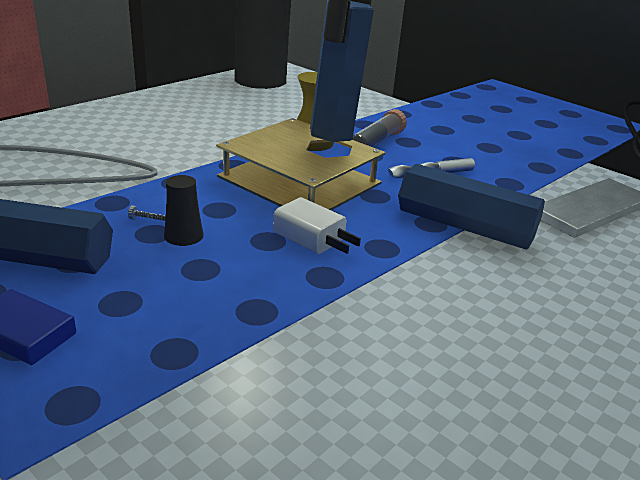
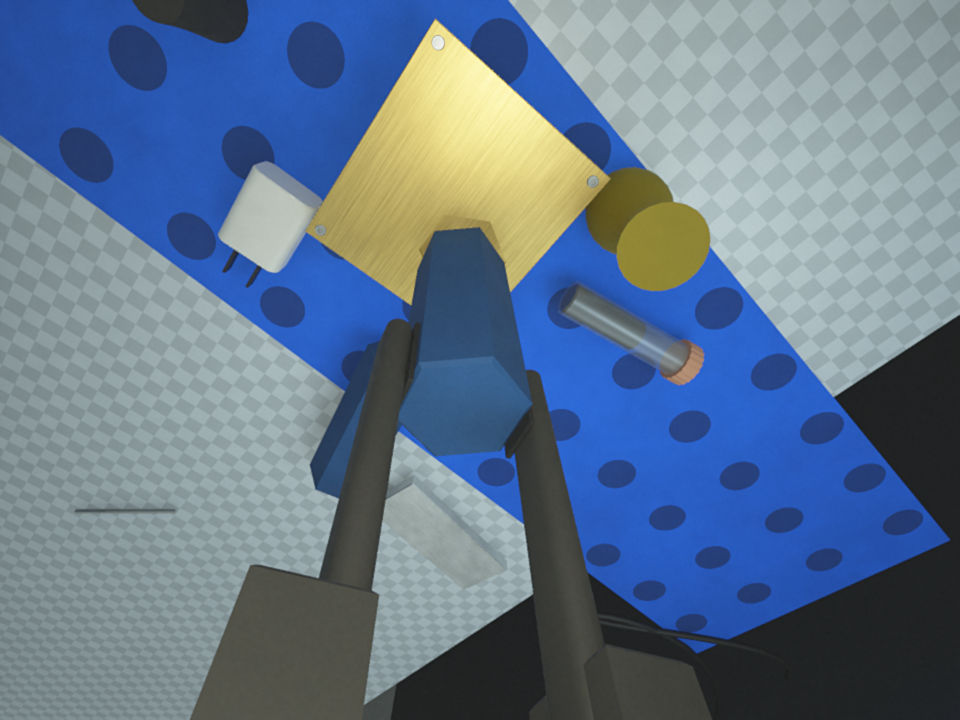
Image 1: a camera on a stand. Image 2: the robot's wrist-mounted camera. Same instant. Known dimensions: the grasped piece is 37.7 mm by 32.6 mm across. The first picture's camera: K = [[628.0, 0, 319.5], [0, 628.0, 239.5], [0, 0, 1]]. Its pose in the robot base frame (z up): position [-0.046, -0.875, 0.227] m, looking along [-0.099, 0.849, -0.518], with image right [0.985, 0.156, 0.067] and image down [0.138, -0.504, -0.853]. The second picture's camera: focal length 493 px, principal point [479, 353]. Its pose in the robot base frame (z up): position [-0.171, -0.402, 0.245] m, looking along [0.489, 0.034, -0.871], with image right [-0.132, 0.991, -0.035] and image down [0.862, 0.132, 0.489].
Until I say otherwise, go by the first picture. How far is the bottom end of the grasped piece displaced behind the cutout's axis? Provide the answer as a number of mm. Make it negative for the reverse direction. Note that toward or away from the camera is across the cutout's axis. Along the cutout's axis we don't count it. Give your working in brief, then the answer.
The first picture: tip at [330, 135], cutout at [329, 148]
The second picture: tip at [460, 264], cutout at [462, 256]
Let g be the gap along the axis, d the offset away from the first picture's camera, and s the offset to the right in the first picture
s ≈ 0.2 mm
In the first picture it looks 10.3 mm out along the axis: 0.92 g + 0.39 d = 10.3
In the second picture it looks -0.1 mm across the axis (right is positive): 0.98 d + 0.19 s = -0.1
Solving: g = 11.3 mm, d = -0.1 mm
=> -0.1
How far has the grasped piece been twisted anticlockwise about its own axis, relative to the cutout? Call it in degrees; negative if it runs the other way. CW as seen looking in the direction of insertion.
12
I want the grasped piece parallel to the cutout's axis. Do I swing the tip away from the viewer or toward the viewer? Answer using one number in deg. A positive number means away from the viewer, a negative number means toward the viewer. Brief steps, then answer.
If it were straight, the grasped piece would be seen about 68° from end-on
It's seen about 72° from end-on
Its tail end leans 72 - 68 = 4° away from the viewer, so its tip points toward the viewer
=> 4
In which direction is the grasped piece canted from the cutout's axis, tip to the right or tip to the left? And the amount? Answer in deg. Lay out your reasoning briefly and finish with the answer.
Tip at [330, 135]
50 mm back along its center line: [340, 71]
If it were straight, that would be at [335, 72]
The difference has a component of 4.3 px to the right
At about 1.32 px/mm, that's 4.3 / 1.32 = 3.3 mm
Its tail end leans asin(3.3 / 50) = 4° that way, so its tip points to the left
=> 4 deg left
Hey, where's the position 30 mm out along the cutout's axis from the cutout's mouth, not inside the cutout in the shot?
[332, 112]
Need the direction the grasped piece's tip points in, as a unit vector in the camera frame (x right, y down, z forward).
[-0.13, 0.88, 0.45]
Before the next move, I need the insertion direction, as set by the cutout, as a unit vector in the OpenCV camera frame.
[-0.07, 0.85, 0.52]
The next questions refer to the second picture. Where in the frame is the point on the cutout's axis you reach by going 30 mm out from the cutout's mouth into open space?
[457, 279]
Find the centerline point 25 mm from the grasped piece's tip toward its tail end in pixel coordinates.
[461, 289]
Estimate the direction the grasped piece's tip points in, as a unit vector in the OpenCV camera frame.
[-0.03, -0.55, 0.84]
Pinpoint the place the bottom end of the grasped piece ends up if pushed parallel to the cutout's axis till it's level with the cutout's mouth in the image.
[462, 256]
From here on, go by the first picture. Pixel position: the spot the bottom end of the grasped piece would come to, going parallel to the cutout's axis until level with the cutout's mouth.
[329, 148]
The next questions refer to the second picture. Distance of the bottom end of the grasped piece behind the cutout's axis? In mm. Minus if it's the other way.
0.2
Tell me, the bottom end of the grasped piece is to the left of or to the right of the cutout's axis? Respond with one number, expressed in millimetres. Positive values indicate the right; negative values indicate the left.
-0.1
